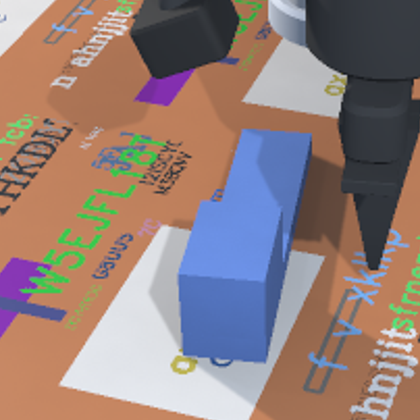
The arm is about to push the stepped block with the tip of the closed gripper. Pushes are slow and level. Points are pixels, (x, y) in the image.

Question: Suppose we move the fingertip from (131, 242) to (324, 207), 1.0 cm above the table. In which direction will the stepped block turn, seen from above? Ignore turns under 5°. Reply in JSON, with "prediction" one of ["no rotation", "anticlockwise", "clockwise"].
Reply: {"prediction": "clockwise"}
